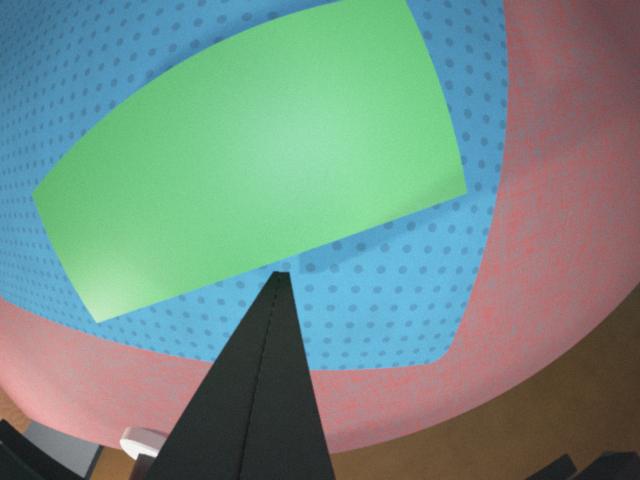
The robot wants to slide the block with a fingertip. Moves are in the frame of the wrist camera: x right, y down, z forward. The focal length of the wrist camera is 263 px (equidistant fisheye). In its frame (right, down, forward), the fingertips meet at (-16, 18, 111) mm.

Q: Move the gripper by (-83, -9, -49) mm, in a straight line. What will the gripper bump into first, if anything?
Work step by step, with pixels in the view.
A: Path of the gripper's tip: (282, 282) to (55, 262)
Height above the table: 6 mm to 44 mm
After 22 mm, a finger hits the block at (197, 288).
Answer: The block

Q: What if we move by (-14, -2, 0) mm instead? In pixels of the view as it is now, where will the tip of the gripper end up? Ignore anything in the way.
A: (249, 277)
